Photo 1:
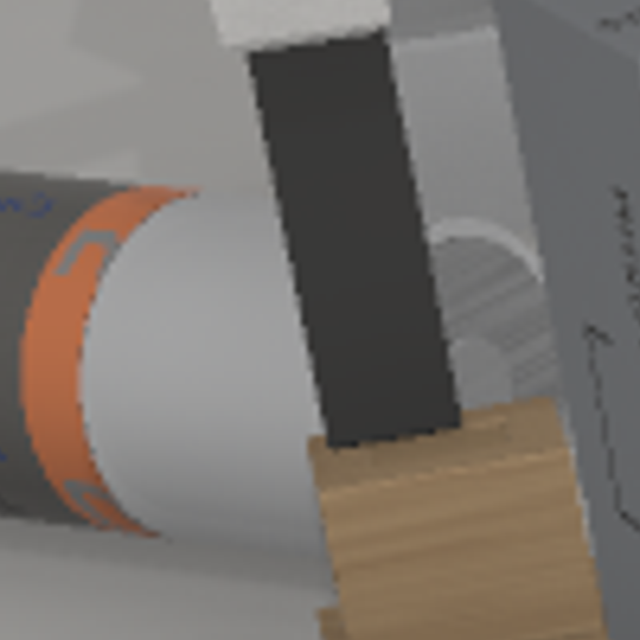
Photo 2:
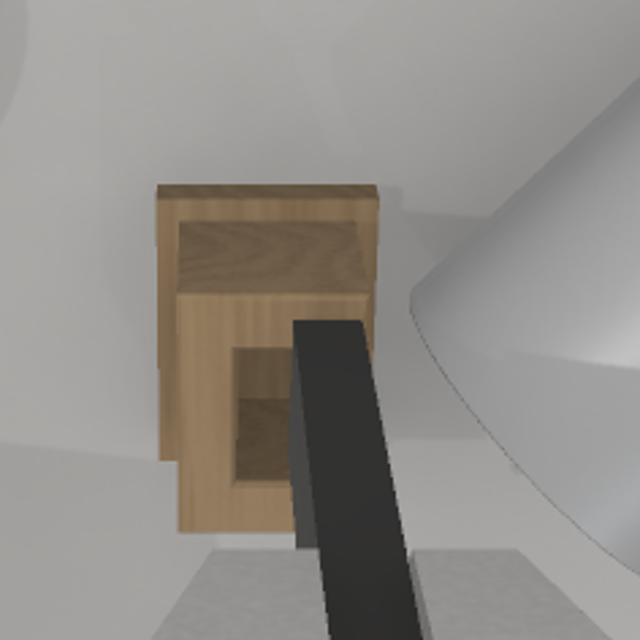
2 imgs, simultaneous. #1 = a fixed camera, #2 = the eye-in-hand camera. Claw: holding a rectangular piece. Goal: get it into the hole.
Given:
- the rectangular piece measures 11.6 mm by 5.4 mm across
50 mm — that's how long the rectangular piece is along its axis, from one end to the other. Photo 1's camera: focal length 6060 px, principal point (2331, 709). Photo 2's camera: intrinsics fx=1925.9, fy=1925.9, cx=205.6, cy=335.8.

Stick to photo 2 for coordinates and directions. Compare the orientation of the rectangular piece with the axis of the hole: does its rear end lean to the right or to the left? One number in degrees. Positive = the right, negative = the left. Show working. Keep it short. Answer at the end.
Tip at (324, 384)
30 mm back along its center line: (349, 576)
If it were straight, that would be at (349, 577)
The difference has a component of 0.2 px to the right
At about 15.23 px/mm, that's 0.2 / 15.23 = 0.0 mm
Its rear end leans asin(0.0 / 30) = 0° that way
Answer: 0

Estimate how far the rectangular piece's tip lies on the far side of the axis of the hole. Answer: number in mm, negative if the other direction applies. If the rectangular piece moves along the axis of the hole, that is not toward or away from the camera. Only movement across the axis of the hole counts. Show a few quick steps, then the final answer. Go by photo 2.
Photo 2: tip at (324, 384), hole at (271, 419)
Photo 1: tip at (394, 432), hole at (436, 442)
Let g be the gap along the axis, d the offset away from photo 2's camera, and s the offset to the right in photo 2
s ≈ 4.5 mm
In photo 2 it looks -2.5 mm out along the axis: 0.44 g + 0.9 d - 0.03 s = -2.5
In photo 1 it looks 1.5 mm out along the axis: 0.94 g + 0.05 d + 0.34 s = 1.5
Solving: g = 0.1 mm, d = -2.7 mm
Answer: -2.7

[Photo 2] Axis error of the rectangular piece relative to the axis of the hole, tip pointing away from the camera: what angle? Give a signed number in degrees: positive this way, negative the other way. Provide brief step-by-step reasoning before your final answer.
If it were straight, the rectangular piece would be seen about 25° from end-on
It's seen about 25° from end-on
Its rear end leans 25 - 25 = 0°
Answer: 0
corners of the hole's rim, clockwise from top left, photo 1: (364, 444), (502, 420), (508, 441), (370, 465)
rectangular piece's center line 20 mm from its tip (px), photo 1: (352, 220)
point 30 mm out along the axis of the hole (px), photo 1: (374, 121)
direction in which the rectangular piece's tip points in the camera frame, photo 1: [0.06, 0.91, 0.41]
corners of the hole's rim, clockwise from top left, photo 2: (237, 352), (308, 352), (305, 484), (236, 484)
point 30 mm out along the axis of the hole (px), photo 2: (286, 618)
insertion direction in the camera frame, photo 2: [0.00, -0.40, 0.92]
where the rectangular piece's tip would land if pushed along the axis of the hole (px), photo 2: (324, 383)
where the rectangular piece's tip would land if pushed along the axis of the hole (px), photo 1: (395, 433)
